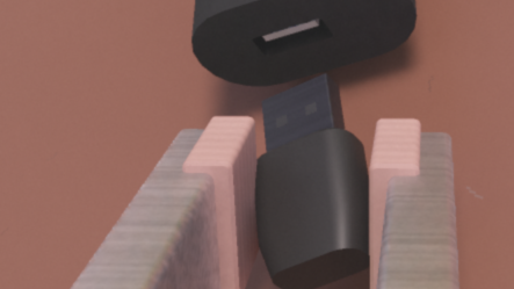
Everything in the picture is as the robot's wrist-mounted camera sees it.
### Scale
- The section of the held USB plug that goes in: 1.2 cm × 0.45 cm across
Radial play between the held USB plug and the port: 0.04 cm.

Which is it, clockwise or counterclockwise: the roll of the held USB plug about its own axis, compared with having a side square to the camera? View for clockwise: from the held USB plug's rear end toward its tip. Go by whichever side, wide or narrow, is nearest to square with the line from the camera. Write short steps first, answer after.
Across its tip, its midline runs from (267, 106) to (332, 79)
Square to the camera, that would run from (262, 97) to (337, 88)
So it's rolled about 26° counterclockwise
Answer: counterclockwise
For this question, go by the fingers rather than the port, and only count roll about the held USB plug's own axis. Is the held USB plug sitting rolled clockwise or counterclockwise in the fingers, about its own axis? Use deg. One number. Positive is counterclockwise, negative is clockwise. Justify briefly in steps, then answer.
Across its tip, its midline runs from (267, 106) to (332, 79)
Square in the fingers, that would run from (262, 98) to (337, 88)
So it's rolled about 25° counterclockwise
Answer: +25
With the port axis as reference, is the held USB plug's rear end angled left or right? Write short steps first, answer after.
Tip at (299, 93)
30 mm back along its center line: (320, 259)
If it were straight, that would be at (298, 262)
The difference has a component of 22.2 px right
At about 7.06 px/mm, that's 22.2 / 7.06 = 3.1 mm
Its rear end leans asin(3.1 / 30) = 6° that way, so its tip points left
Answer: right
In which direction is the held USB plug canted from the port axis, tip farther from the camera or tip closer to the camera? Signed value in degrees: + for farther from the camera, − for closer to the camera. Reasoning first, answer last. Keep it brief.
Tip at (299, 93)
30 mm back along its center line: (320, 259)
If it were straight, that would be at (298, 262)
The difference has a component of 1.6 px closer to the camera
At about 3.2 px/mm, that's 1.6 / 3.2 = 0.5 mm
Its rear end leans asin(0.5 / 30) = 1° that way, so its tip points farther from the camera
Answer: +1
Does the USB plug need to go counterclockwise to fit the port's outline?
No
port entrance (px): (292, 37)
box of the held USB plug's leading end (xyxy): [260, 72, 339, 113]
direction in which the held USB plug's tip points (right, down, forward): [-0.18, -0.80, 0.57]
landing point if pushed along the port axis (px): (300, 40)
